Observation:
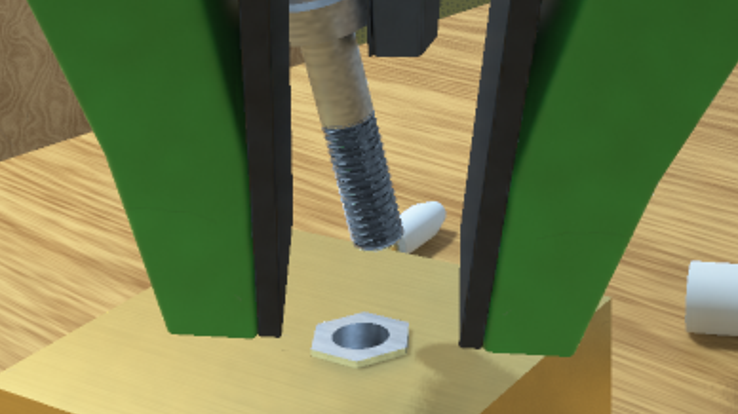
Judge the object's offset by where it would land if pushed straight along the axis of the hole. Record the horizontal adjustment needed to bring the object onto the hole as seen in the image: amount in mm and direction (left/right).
4.6 mm left
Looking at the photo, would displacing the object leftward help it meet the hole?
Yes
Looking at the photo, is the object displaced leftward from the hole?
No
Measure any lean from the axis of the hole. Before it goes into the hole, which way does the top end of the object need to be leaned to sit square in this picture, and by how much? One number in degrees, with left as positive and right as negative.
-10°
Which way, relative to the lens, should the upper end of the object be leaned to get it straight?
Away from the lens
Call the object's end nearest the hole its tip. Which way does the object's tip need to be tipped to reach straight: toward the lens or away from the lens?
Toward the lens, by 5°.
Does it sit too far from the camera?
Yes.
